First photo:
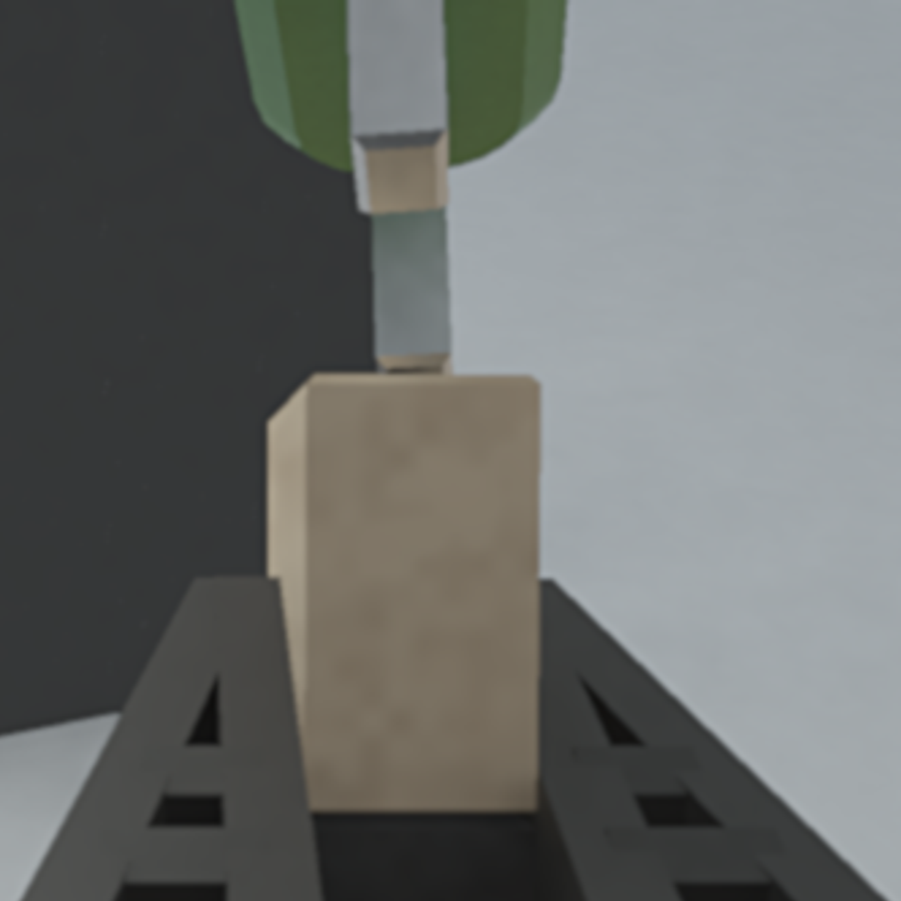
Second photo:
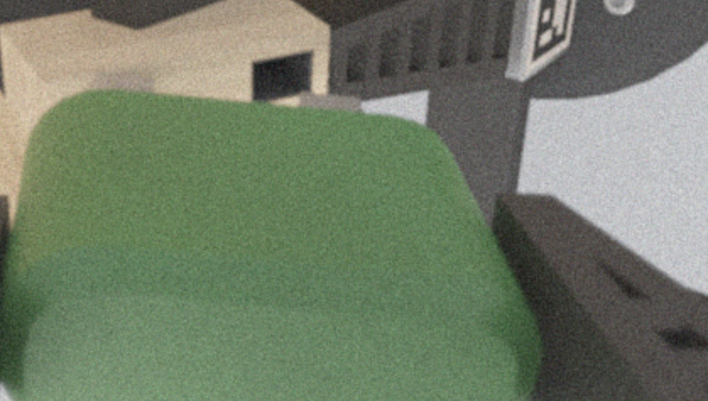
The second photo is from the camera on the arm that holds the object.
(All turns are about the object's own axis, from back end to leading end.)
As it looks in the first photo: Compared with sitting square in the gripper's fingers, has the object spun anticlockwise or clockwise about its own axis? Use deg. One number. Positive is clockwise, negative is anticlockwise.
-6
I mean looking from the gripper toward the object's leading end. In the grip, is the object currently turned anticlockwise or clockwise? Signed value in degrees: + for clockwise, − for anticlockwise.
+6
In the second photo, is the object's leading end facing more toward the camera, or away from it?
away
